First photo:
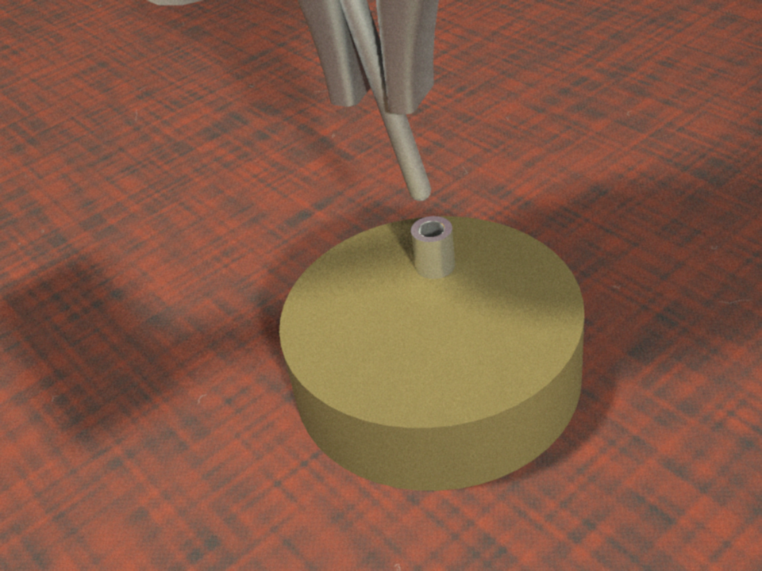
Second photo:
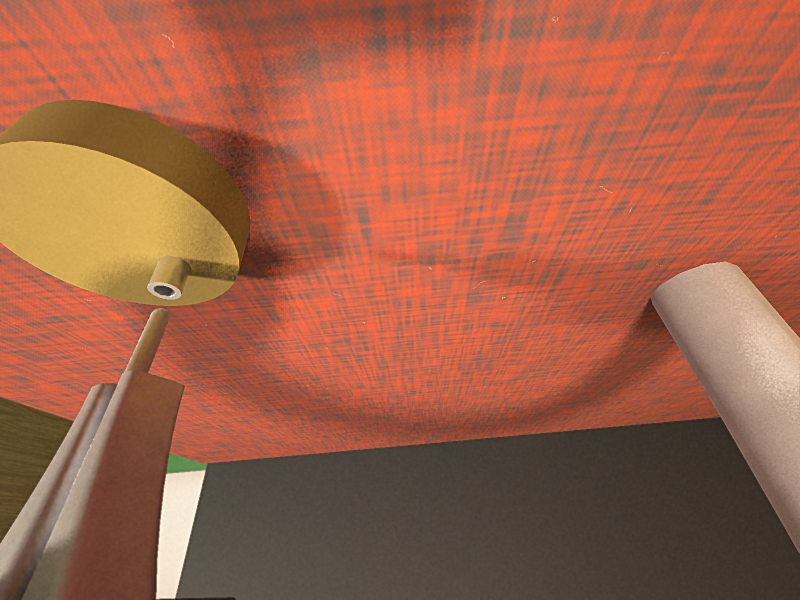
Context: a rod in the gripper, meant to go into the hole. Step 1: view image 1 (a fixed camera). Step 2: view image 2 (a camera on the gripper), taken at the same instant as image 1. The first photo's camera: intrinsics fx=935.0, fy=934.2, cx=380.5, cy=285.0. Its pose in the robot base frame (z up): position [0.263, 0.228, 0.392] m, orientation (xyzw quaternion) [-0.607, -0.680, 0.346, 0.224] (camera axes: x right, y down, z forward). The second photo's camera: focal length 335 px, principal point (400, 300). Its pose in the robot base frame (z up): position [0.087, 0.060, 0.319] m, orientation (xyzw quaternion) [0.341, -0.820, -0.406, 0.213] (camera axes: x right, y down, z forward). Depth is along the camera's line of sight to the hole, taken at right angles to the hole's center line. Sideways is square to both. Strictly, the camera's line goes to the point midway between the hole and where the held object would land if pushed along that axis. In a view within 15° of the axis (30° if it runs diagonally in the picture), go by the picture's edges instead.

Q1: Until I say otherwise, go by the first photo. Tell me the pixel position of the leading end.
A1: (422, 198)
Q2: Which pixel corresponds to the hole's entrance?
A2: (431, 228)
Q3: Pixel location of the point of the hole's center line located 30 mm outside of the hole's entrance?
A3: (421, 134)
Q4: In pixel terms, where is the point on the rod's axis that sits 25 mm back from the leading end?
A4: (395, 120)
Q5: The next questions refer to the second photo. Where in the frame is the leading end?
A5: (163, 310)
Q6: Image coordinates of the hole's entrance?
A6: (164, 291)
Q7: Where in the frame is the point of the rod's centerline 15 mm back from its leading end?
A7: (149, 342)
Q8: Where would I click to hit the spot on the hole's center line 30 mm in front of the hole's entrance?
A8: (134, 363)
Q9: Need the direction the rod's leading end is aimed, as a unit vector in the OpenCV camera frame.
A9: [-0.18, -0.70, 0.69]
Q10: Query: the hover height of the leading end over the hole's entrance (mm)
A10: 9
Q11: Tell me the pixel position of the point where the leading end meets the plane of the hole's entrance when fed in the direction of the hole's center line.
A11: (171, 290)
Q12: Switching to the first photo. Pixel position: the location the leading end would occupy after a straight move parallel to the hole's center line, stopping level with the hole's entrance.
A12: (425, 224)
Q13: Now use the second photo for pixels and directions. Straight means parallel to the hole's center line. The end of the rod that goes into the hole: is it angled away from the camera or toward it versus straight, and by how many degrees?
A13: Away from the camera, 11°
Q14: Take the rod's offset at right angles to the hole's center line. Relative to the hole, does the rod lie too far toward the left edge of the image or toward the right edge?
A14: It lies too far toward the right edge.
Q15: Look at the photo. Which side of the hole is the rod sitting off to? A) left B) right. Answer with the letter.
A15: B
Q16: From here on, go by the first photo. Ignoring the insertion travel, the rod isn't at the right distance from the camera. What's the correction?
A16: Bring it closer to the camera.
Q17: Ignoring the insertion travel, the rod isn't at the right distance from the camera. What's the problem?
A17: It's too far from the camera.
